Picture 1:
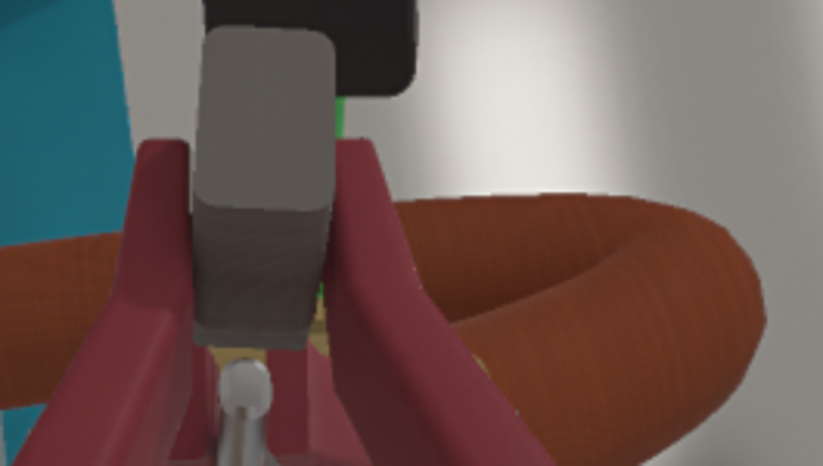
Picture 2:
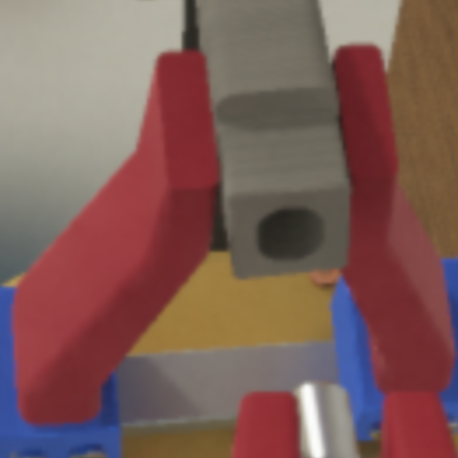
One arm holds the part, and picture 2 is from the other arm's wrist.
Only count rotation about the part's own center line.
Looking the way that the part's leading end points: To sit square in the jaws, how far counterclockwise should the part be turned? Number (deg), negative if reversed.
4
